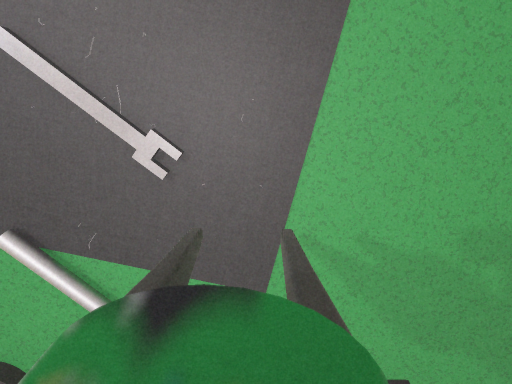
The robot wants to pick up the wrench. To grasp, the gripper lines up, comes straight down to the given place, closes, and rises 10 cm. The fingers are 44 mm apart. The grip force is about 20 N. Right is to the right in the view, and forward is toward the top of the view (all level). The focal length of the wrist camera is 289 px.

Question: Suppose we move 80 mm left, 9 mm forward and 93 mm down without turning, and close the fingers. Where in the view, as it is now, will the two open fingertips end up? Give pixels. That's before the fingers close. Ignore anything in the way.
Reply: (130, 176) and (180, 176)

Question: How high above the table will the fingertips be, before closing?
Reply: 6 mm

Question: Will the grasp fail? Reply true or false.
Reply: true

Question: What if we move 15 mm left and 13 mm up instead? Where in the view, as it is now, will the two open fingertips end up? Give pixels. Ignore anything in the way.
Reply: (169, 244) and (253, 245)

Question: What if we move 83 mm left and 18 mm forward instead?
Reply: (49, 203) and (129, 204)

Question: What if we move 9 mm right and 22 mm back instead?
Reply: (219, 268) and (294, 269)

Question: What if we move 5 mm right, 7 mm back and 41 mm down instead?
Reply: (221, 217) and (283, 218)

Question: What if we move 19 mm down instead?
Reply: (208, 220) and (278, 221)

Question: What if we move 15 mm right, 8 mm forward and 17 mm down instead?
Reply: (231, 209) and (303, 210)

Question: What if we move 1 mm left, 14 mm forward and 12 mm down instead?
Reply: (204, 204) and (278, 204)
